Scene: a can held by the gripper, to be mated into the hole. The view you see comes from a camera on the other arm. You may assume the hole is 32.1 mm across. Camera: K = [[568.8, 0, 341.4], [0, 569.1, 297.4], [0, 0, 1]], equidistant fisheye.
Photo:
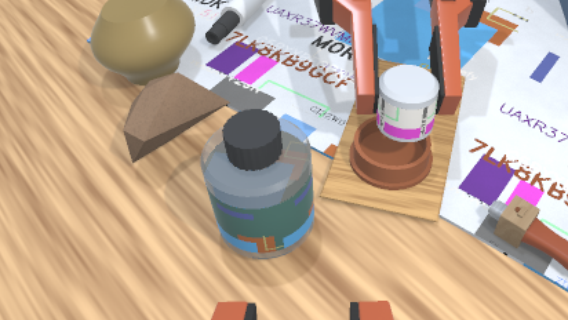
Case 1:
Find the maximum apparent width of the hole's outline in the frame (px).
68
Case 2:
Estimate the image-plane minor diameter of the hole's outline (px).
48
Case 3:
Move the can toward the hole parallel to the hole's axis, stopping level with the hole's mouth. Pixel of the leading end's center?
(403, 134)
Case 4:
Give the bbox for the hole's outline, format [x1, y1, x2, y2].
[358, 117, 426, 165]
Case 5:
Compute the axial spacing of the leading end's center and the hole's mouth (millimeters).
5.9
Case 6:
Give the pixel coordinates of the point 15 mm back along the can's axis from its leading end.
(407, 101)
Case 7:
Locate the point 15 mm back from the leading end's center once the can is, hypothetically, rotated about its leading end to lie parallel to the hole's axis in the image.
(407, 101)
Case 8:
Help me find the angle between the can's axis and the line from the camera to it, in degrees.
46
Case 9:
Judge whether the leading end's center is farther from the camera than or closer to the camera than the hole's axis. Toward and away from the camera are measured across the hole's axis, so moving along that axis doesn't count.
farther
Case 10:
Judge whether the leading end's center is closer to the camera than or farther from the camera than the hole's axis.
farther
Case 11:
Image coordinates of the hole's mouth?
(392, 140)
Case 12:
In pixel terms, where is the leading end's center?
(404, 125)
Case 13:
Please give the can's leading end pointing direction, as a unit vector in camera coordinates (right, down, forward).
[0.01, 0.48, 0.88]
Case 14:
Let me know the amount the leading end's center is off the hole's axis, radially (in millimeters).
7.1
